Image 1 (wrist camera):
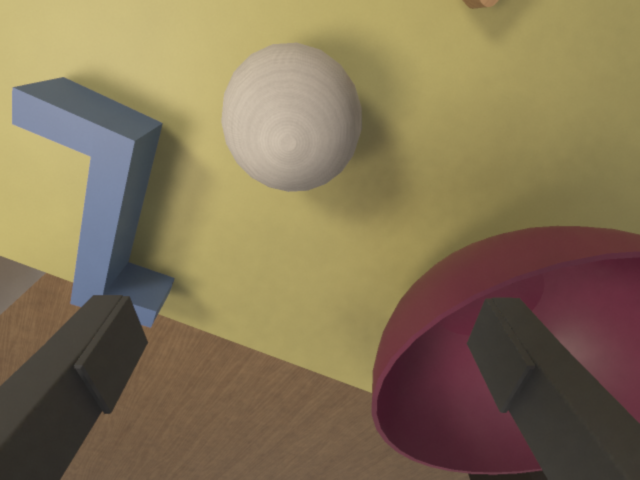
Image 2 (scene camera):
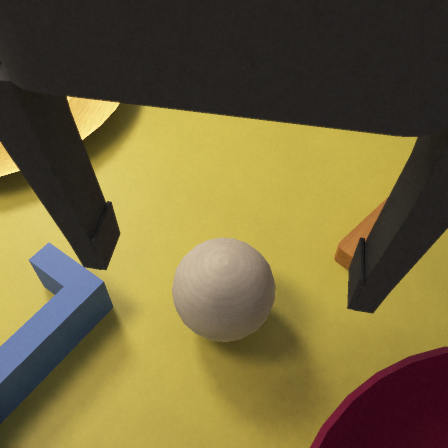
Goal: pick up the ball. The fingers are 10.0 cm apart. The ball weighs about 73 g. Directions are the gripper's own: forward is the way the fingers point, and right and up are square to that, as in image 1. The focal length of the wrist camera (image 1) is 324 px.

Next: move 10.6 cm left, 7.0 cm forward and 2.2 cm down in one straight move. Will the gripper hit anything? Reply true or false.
false
